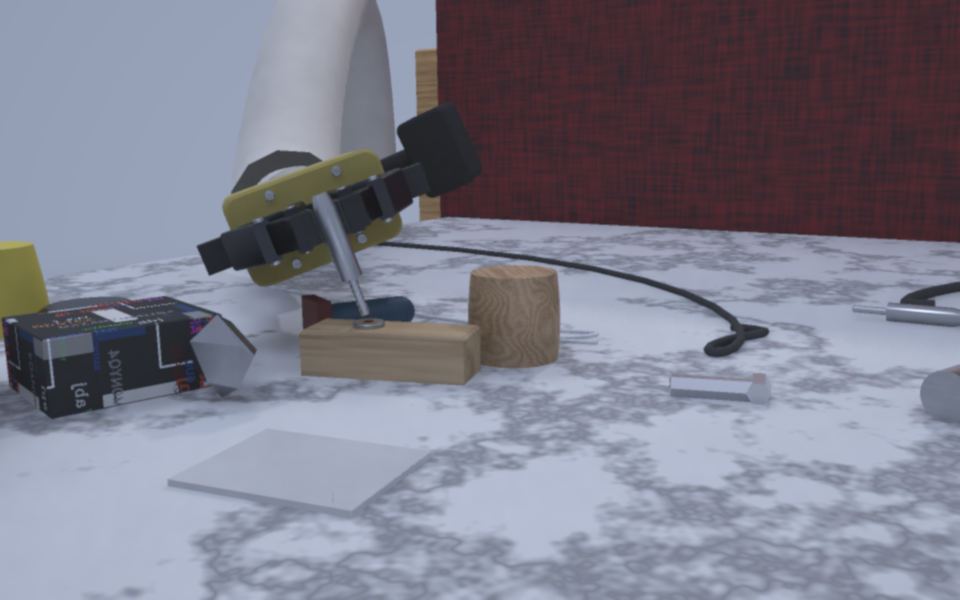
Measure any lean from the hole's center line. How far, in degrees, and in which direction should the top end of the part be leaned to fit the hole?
18.5° to the right
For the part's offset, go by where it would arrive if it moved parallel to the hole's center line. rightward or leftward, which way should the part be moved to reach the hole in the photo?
rightward
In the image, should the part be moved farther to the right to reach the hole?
Yes
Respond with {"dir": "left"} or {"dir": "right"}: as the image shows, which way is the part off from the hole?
{"dir": "left"}
